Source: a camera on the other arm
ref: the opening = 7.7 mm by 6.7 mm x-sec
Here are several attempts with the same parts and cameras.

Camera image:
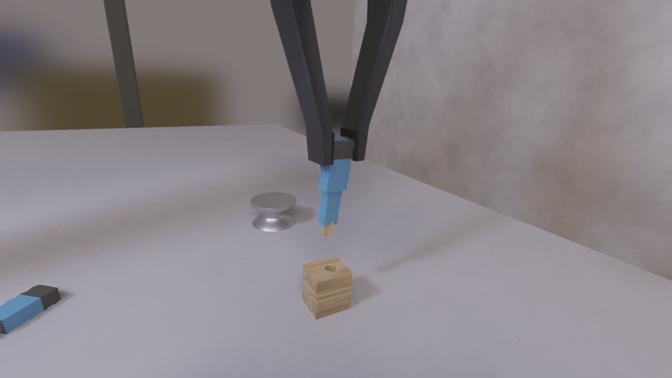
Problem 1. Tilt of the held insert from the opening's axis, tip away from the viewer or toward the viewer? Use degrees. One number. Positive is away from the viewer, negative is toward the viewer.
3
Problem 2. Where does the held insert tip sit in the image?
(325, 232)

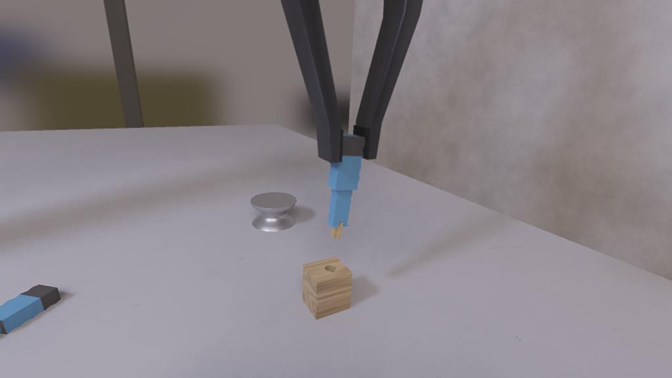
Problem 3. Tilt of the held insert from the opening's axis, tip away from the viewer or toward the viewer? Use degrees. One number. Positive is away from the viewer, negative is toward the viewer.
-3
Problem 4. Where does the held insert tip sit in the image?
(335, 235)

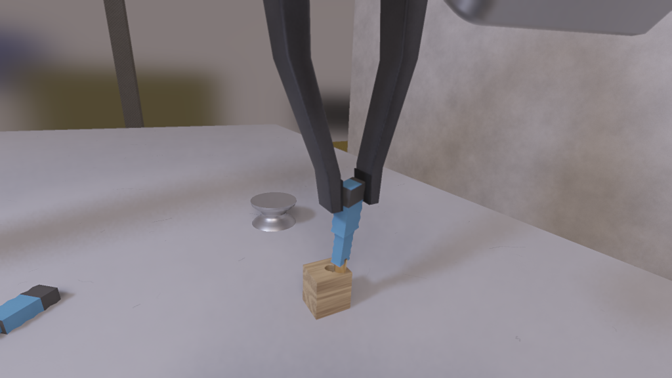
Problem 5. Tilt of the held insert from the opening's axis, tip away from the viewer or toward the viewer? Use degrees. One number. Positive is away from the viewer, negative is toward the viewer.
9
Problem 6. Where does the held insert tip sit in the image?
(338, 269)

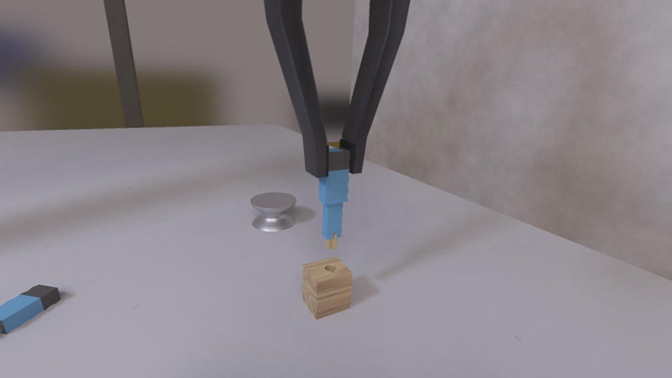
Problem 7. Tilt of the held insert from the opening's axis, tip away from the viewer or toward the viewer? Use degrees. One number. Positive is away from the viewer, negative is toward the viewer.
0
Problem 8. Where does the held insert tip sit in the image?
(331, 246)

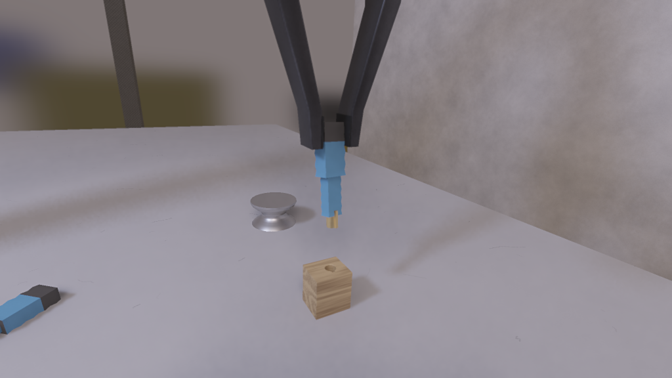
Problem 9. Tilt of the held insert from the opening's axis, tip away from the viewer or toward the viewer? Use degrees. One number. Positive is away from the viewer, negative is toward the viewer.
-8
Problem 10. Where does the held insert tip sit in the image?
(332, 226)

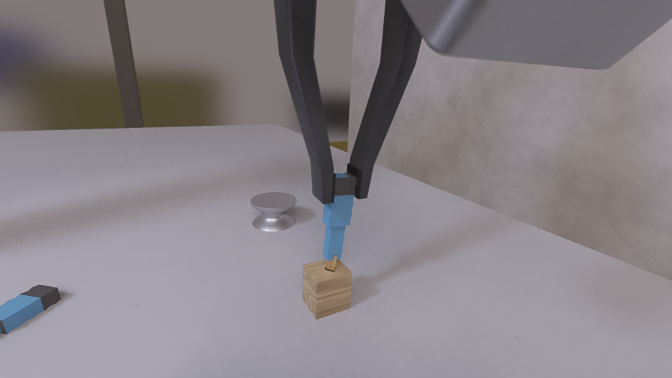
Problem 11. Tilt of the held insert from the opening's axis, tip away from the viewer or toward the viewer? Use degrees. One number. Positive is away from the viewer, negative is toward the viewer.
-1
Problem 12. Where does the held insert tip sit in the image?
(330, 267)

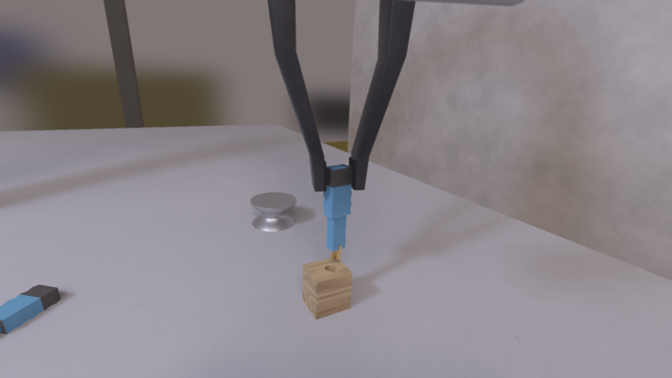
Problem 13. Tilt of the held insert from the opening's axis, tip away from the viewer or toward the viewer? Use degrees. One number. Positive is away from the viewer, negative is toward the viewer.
-1
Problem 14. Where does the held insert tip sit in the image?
(335, 257)

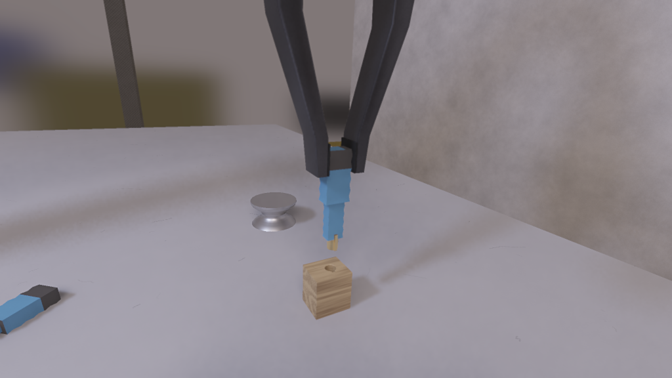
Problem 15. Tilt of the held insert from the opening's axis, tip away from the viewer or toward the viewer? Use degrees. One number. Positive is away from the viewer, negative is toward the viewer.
1
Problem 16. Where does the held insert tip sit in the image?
(332, 247)
